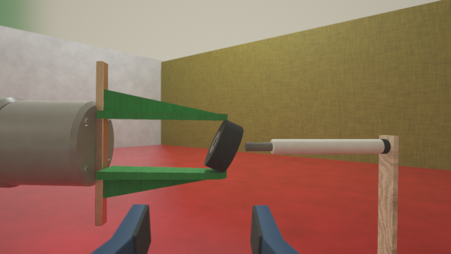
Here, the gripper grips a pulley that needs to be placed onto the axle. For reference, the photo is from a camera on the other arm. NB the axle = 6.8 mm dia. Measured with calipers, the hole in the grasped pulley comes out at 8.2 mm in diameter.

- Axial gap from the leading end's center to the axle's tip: 9.7 mm
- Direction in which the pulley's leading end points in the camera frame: [0.90, 0.42, 0.12]
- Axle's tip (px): [245, 146]
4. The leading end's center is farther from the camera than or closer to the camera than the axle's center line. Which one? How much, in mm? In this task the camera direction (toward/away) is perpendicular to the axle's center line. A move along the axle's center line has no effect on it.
Can't tell exactly from this view: probably between 7.0 mm closer and 11.0 mm farther. I'd look again from closer, or from another side.
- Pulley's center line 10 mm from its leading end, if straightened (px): [219, 150]
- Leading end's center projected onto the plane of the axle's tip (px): [244, 149]
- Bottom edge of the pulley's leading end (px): [222, 173]
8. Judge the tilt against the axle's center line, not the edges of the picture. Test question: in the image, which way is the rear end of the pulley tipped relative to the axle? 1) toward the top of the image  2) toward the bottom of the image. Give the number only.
1
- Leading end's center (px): [232, 150]
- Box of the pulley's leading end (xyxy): [221, 127, 244, 173]
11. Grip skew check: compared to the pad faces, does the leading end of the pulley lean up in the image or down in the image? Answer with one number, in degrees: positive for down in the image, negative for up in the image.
24
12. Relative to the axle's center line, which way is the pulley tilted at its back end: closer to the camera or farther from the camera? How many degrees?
4 deg closer
